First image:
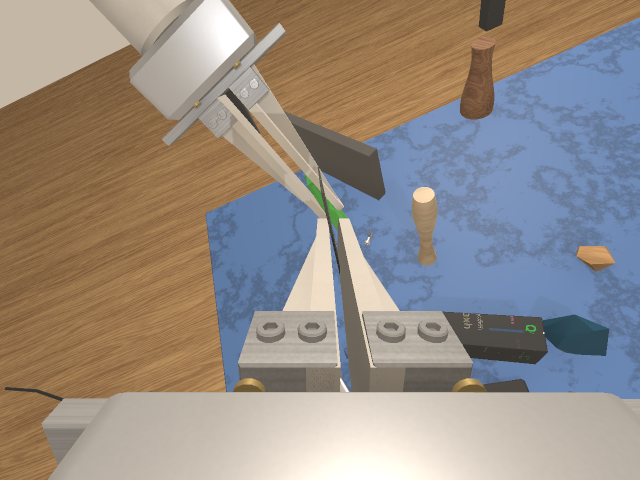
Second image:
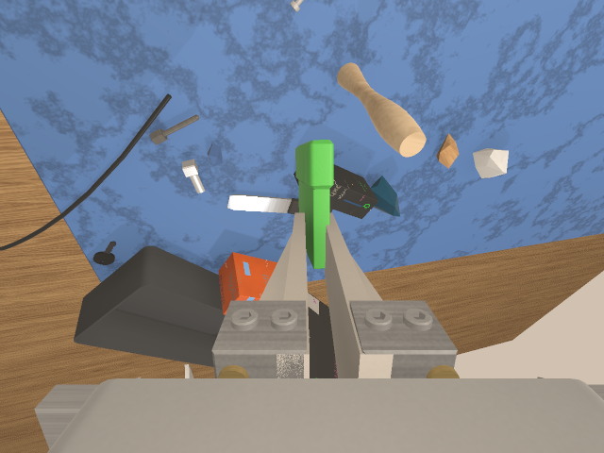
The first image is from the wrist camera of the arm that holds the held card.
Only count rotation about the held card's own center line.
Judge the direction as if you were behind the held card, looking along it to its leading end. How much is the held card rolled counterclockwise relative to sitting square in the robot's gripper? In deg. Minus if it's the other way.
13

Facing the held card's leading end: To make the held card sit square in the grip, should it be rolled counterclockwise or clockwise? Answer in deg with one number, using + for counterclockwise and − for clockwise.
13

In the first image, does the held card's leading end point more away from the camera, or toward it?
away

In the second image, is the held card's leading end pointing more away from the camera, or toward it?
toward

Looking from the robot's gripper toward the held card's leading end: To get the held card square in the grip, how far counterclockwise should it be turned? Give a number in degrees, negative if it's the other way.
-13
